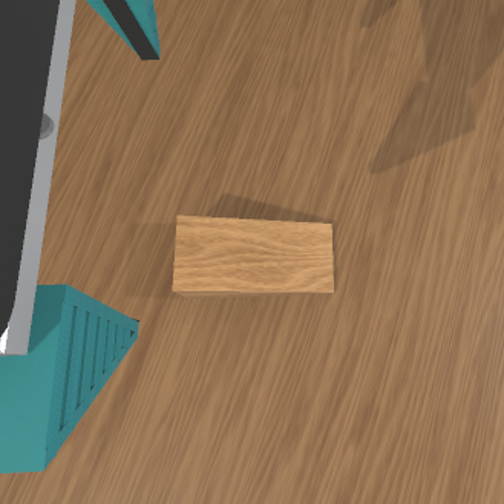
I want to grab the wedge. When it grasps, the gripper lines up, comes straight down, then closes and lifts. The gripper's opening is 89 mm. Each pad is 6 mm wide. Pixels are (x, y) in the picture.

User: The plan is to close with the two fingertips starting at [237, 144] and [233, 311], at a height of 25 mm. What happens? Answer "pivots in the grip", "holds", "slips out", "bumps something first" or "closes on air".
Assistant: closes on air
